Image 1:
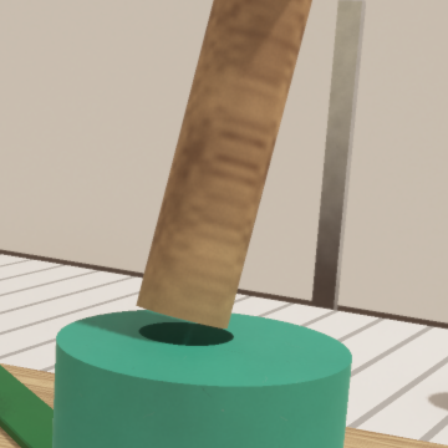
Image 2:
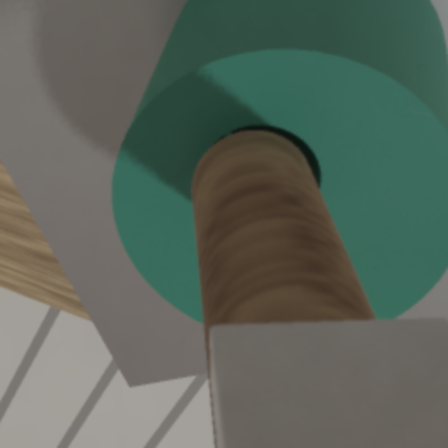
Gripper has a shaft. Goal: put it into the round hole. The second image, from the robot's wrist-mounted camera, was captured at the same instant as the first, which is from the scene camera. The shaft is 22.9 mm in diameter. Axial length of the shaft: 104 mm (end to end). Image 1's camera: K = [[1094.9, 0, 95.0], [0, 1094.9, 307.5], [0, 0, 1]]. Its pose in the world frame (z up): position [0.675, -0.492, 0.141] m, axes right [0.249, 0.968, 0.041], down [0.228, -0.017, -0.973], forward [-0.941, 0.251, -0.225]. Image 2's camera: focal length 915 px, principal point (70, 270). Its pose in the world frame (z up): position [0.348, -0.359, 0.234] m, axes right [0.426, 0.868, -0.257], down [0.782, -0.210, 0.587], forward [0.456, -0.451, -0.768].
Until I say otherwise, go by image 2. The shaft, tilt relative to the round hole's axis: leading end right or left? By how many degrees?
left, 9°
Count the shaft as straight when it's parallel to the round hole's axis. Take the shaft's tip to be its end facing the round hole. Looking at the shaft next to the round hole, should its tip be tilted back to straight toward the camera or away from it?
Its tip should be tilted back toward the camera.
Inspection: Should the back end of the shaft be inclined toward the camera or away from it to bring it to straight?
The back end should be inclined 12° away from the camera.
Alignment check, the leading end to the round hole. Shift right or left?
right
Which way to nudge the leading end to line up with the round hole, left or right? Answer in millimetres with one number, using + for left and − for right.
-1.3
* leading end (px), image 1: (181, 316)
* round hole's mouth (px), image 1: (186, 333)
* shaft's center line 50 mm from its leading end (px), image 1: (233, 115)
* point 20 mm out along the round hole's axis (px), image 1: (191, 252)
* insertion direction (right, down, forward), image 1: [-0.04, 0.97, 0.23]
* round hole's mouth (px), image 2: (260, 177)
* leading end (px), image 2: (251, 187)
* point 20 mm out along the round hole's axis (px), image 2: (249, 234)
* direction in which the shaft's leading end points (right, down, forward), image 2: [0.09, -0.43, 0.90]
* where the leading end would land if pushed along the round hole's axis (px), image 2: (253, 176)
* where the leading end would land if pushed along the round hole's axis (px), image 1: (180, 333)
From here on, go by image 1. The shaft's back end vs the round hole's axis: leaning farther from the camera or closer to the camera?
farther
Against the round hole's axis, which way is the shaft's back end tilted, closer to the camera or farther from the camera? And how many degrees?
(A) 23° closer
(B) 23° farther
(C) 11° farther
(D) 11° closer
C
